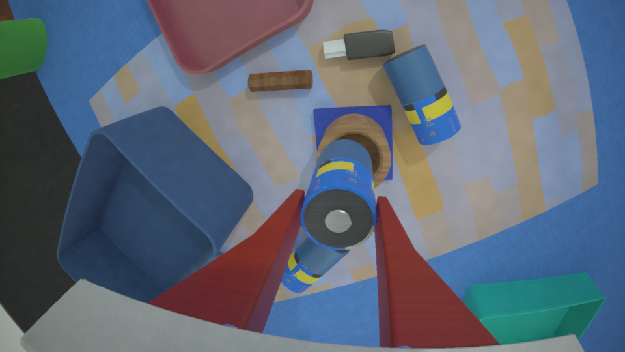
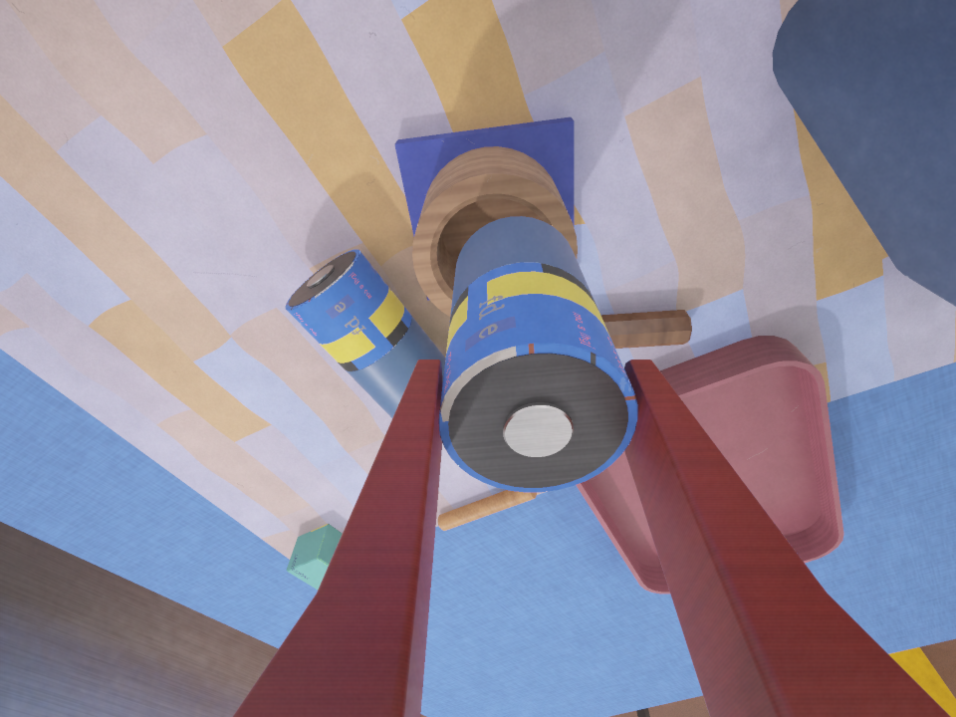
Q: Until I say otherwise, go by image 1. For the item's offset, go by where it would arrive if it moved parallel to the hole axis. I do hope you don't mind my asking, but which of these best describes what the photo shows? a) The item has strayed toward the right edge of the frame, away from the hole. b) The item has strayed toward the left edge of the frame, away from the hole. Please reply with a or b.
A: b

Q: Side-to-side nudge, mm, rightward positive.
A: 5 mm

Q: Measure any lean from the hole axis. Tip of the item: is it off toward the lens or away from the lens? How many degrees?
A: Toward the lens, 2°

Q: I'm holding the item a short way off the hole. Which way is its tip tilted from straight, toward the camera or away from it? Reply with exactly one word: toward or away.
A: toward
